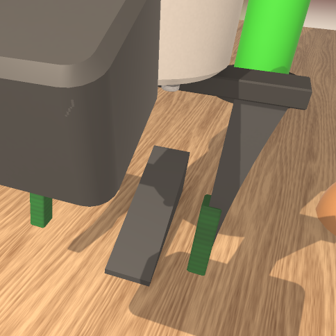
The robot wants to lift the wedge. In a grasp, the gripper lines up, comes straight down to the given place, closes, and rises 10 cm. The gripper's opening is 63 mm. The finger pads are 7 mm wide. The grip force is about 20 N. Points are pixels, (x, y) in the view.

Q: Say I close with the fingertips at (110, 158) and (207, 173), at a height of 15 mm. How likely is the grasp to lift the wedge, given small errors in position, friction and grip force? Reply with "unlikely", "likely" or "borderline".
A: likely
